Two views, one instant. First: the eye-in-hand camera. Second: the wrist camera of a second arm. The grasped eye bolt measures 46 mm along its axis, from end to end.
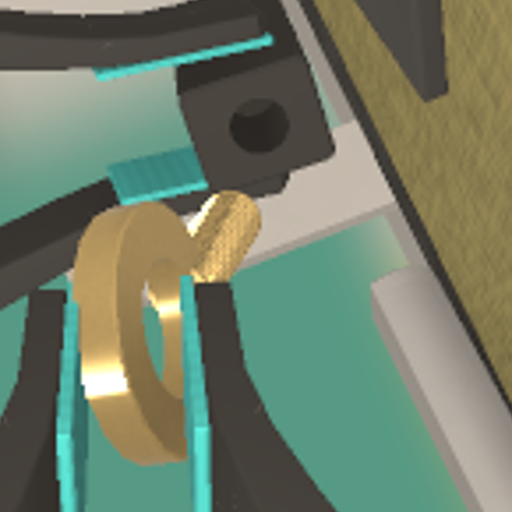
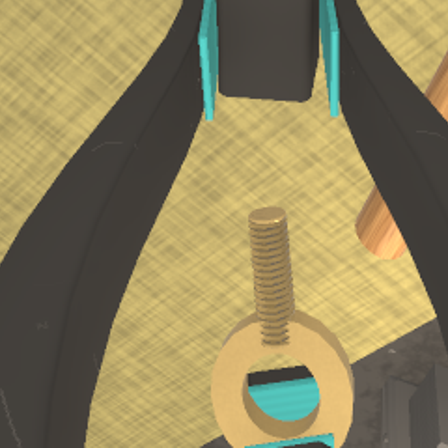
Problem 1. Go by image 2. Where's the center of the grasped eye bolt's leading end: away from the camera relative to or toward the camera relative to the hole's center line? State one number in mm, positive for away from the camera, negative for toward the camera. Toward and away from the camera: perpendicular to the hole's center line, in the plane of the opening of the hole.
-6.4
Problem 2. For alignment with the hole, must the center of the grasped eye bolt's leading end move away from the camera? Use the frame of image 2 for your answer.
yes
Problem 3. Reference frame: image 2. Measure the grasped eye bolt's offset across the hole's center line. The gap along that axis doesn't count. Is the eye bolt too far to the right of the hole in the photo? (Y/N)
N
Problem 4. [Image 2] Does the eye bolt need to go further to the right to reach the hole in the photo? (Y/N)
Y
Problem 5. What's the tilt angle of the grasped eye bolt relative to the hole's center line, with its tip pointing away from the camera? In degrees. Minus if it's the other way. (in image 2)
19
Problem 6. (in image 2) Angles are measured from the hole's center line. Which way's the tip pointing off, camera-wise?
Away from the camera.
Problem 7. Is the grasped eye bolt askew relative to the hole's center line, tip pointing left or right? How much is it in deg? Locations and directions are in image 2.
left, 5 deg
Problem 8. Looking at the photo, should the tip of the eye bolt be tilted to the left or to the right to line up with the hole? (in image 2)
To the right.
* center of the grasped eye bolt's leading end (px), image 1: (233, 217)
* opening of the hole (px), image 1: (259, 126)
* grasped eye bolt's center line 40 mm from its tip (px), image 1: (131, 363)
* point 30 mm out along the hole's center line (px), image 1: (283, 210)
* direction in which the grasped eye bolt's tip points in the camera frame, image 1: [0.30, -0.32, 0.90]
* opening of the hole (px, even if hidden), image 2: (272, 73)
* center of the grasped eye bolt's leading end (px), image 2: (267, 213)
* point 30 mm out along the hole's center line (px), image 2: (273, 203)
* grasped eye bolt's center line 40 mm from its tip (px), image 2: (286, 428)
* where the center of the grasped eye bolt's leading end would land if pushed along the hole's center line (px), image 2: (266, 90)
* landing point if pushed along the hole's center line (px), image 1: (218, 141)
